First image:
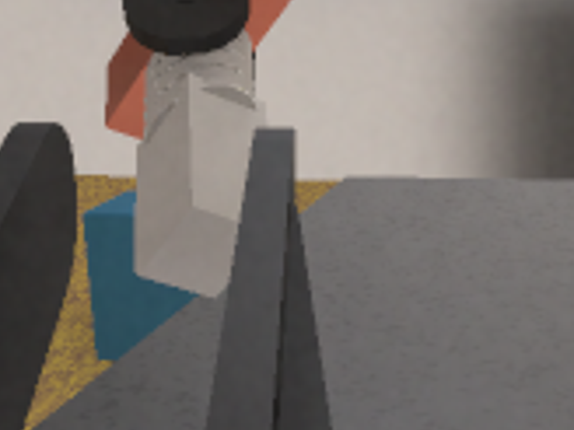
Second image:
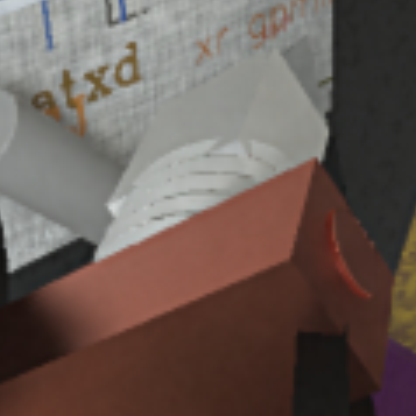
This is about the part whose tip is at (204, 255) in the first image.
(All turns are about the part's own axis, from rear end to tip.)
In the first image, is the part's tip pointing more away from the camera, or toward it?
toward
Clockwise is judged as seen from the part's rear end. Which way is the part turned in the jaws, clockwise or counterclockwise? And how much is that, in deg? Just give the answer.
counterclockwise, 32°
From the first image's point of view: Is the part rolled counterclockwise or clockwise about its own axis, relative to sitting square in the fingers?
clockwise
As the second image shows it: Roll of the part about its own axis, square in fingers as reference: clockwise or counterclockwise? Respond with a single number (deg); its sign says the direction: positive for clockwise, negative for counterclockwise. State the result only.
-32
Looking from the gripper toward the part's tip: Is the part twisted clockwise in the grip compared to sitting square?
no
